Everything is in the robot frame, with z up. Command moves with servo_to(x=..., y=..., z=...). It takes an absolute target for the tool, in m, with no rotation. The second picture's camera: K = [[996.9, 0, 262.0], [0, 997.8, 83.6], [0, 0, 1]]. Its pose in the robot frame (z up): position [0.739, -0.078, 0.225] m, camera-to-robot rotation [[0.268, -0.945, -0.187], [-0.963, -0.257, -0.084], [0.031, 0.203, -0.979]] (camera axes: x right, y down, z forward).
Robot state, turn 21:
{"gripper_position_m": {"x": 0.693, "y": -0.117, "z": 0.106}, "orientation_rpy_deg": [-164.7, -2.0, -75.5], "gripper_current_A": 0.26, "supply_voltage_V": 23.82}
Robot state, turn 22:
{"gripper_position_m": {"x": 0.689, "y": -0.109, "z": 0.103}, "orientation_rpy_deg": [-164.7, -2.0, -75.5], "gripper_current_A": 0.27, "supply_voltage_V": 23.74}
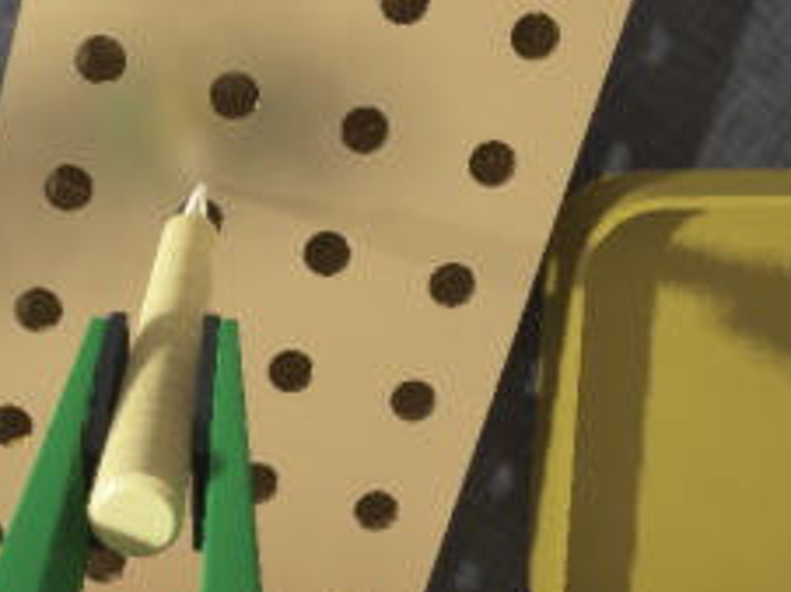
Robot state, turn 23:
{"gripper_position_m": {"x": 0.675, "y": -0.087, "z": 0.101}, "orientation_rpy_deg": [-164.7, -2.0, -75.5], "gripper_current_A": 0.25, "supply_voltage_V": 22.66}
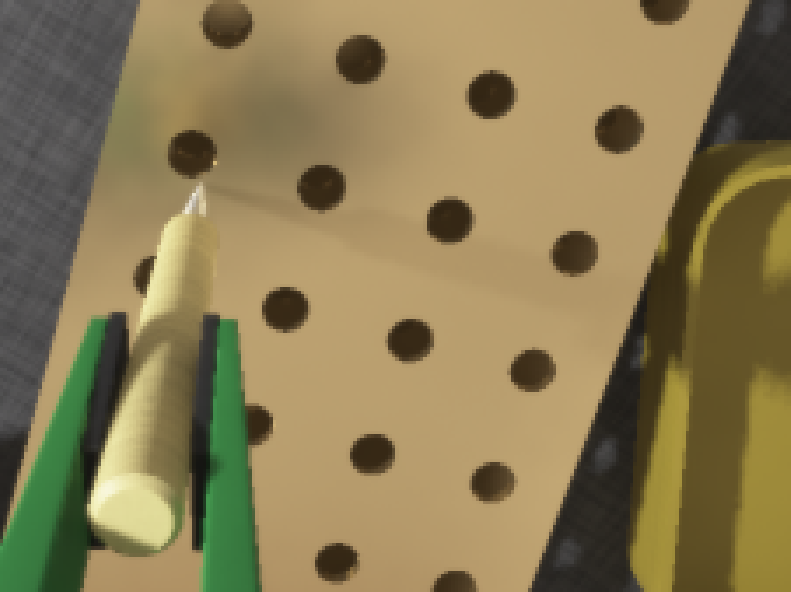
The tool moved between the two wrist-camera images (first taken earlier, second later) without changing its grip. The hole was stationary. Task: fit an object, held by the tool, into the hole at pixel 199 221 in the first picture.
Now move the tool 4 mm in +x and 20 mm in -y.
servo_to(x=0.679, y=-0.107, z=0.101)
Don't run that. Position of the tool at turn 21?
{"x": 0.693, "y": -0.117, "z": 0.106}
